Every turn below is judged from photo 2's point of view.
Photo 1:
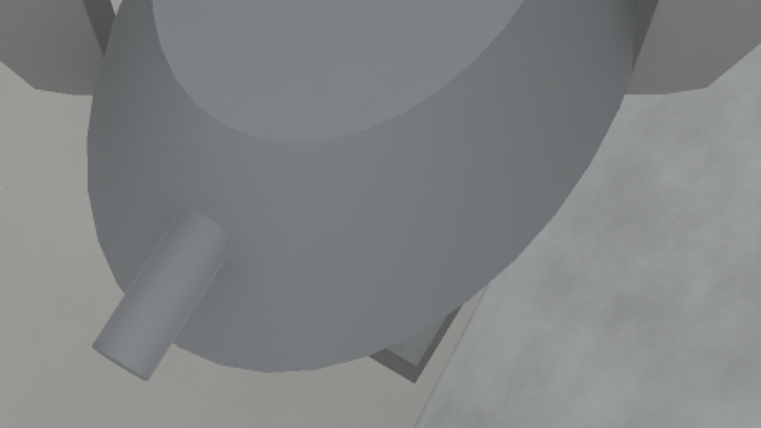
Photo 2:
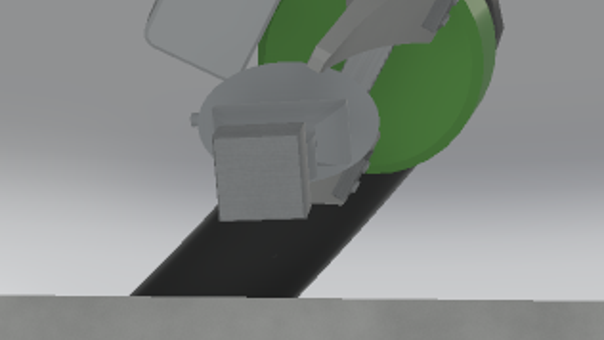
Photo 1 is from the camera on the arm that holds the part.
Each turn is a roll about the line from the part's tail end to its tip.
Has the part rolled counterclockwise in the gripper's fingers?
yes
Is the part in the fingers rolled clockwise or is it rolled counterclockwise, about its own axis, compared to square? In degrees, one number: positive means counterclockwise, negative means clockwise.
31
